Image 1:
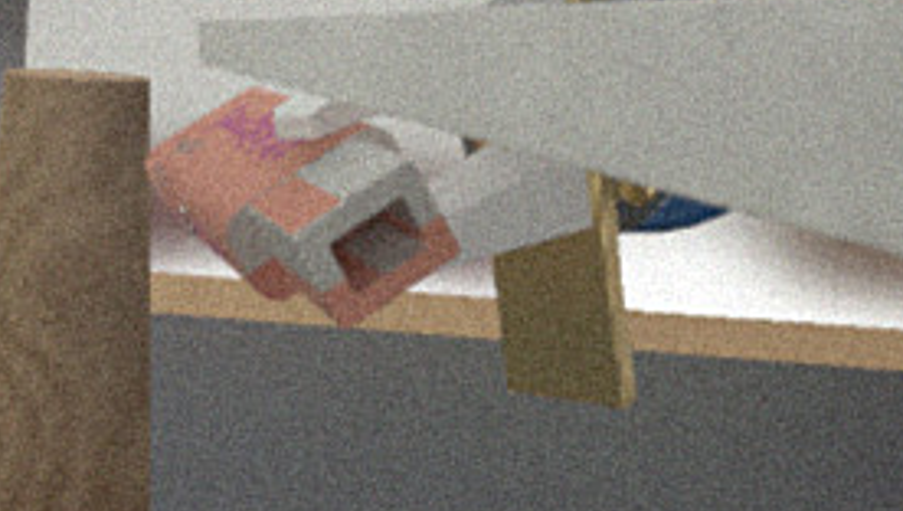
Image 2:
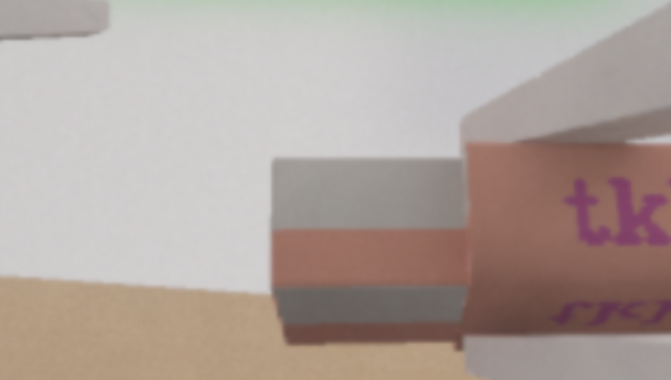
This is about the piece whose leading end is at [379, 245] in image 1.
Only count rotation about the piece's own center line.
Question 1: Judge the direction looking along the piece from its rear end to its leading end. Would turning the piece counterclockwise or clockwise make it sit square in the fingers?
counterclockwise
